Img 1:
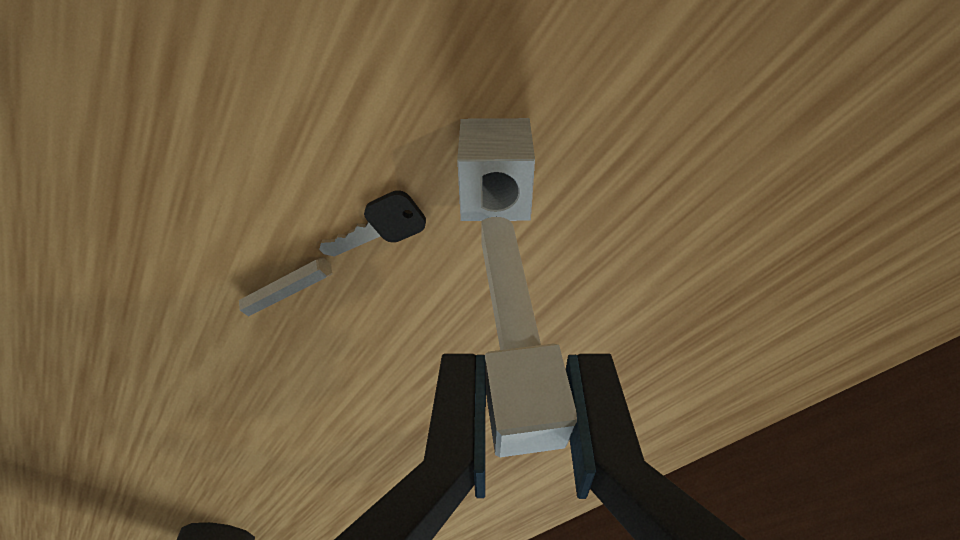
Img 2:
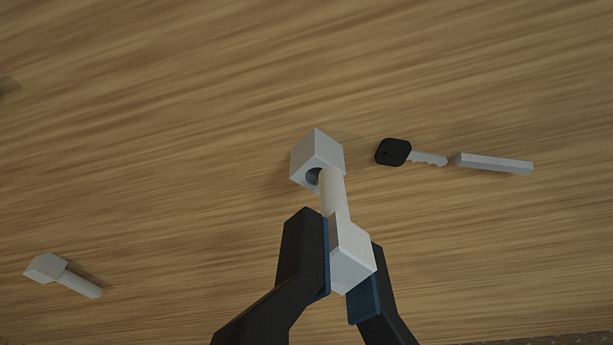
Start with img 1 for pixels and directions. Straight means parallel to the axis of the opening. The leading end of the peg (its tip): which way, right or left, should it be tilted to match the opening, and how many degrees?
Right, 8°
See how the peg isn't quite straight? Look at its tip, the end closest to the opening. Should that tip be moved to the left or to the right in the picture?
Right
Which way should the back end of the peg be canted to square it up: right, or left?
It should be canted left.
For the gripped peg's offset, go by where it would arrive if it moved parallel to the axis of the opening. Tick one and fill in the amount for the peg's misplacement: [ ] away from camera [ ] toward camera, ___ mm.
Away from camera, 9.7 mm
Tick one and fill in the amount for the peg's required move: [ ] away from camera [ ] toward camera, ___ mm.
Toward camera, 9.7 mm
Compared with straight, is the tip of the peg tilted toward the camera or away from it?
The tip is tilted 10° toward the camera.
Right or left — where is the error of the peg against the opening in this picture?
Left
